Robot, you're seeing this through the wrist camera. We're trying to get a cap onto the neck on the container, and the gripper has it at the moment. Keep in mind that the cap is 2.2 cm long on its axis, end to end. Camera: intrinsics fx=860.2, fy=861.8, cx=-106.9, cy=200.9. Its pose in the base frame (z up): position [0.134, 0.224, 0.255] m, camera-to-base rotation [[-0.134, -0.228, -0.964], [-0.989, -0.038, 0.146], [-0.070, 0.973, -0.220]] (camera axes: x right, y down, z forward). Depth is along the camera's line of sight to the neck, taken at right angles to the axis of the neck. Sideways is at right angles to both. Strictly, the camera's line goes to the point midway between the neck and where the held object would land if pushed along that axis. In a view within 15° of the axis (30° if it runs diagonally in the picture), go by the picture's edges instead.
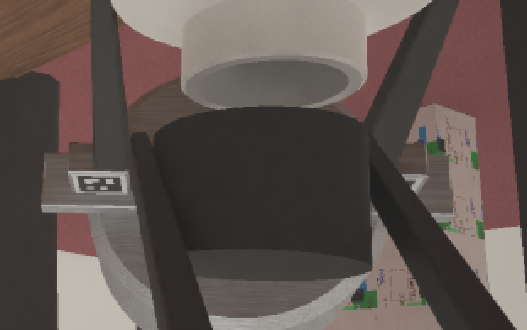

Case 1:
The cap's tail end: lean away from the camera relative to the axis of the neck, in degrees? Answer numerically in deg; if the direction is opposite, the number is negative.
1
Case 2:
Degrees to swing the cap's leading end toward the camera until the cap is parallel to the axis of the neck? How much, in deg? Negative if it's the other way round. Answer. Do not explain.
-1
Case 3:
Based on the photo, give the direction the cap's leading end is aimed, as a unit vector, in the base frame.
[0.01, -0.02, -1.00]
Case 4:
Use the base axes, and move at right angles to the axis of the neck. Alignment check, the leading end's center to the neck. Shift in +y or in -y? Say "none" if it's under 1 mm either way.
-y
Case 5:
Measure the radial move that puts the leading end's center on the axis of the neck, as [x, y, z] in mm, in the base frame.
[0.0, -2.3, 0.1]
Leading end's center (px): [256, 137]
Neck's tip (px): [270, 86]
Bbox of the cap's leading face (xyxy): [153, 105, 367, 162]
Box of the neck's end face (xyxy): [185, 54, 362, 113]
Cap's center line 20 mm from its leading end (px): [256, 254]
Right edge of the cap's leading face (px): [368, 134]
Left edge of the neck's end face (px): [184, 90]
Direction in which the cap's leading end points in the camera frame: [0.08, -0.98, 0.20]
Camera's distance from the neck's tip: 16.2 cm
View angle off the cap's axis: 73°
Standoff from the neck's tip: 9 mm
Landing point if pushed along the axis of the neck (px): [256, 86]
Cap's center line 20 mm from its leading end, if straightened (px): [255, 253]
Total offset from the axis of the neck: 2 mm
